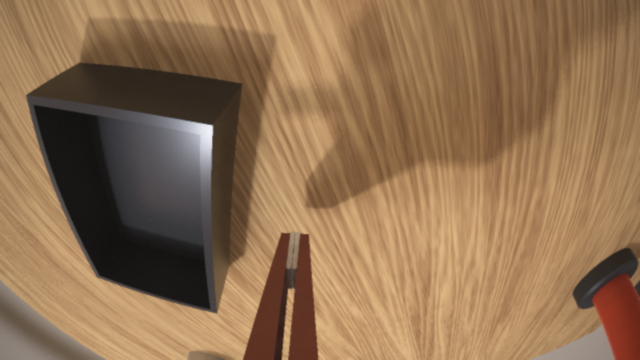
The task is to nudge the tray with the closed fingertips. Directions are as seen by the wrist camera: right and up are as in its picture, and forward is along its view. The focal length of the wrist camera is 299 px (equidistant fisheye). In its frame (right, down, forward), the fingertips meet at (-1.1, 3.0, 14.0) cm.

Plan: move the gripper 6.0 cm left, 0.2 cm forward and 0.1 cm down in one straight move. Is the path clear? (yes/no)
no
